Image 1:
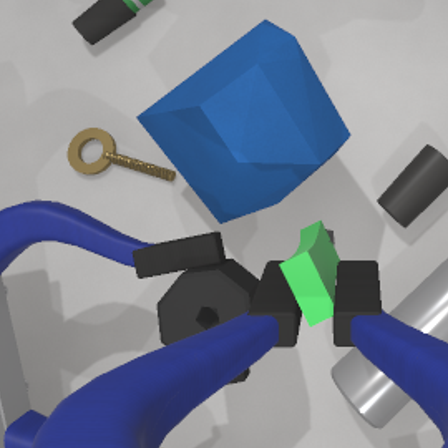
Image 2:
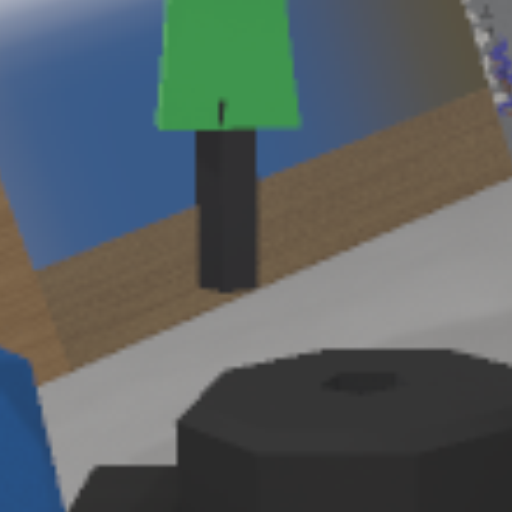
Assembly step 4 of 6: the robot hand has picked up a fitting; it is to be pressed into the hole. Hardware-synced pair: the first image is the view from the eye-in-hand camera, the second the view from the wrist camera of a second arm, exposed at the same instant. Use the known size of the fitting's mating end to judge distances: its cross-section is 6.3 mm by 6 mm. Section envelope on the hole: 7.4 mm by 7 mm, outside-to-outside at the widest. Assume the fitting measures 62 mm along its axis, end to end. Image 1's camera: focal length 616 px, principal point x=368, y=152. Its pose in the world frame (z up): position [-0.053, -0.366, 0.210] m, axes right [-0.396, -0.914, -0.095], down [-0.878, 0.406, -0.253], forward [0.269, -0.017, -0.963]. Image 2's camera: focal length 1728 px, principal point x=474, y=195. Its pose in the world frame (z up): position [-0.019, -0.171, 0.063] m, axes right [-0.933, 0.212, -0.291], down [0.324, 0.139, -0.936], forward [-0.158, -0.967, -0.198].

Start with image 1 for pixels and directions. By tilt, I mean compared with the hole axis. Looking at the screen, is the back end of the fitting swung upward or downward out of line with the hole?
downward

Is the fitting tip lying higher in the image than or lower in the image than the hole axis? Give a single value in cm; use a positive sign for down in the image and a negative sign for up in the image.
-2.4

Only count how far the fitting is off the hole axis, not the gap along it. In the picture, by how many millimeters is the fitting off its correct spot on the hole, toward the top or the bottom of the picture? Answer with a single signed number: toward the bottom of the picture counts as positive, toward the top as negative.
-24 mm
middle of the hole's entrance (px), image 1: x=208, y=317
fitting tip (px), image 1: x=325, y=237
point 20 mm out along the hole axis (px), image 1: x=189, y=337
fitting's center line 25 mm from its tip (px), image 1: x=320, y=253
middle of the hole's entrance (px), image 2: x=364, y=382
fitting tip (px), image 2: x=230, y=286
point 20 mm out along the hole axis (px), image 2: x=355, y=134
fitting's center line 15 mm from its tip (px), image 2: x=228, y=141
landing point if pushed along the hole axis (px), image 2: x=231, y=289
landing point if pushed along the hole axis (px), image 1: x=325, y=237

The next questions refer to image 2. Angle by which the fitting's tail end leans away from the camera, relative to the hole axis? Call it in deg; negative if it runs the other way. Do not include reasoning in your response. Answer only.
-1

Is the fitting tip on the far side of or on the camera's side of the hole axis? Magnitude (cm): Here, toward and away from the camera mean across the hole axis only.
4.1 cm to the far side
